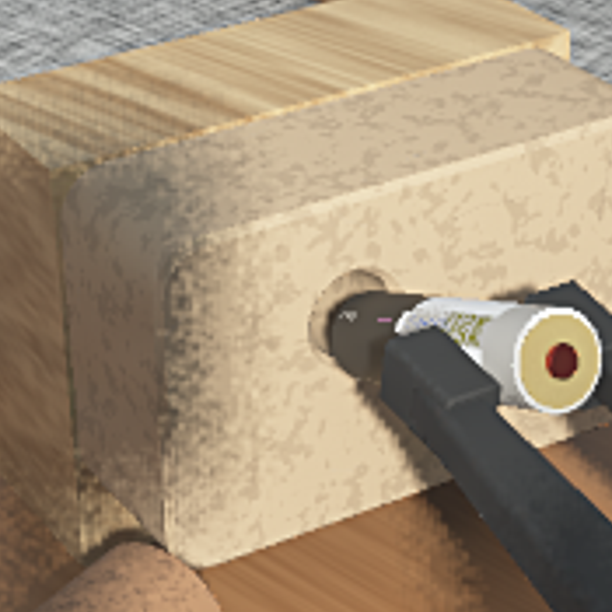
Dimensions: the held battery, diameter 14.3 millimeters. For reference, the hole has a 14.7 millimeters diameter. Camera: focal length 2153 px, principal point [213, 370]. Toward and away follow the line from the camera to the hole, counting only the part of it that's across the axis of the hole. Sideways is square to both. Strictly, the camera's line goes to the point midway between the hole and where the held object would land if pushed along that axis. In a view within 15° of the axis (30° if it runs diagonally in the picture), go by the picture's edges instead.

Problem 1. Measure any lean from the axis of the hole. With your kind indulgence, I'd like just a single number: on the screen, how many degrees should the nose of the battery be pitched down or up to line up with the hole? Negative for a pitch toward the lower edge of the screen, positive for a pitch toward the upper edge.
+15°
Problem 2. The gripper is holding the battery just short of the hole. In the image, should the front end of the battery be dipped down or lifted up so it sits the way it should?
up
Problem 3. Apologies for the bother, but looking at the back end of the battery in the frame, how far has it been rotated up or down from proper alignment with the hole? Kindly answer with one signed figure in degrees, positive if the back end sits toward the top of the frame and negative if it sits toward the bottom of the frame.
+15°
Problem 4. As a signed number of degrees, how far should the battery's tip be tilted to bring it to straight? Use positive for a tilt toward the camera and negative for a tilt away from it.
+16°
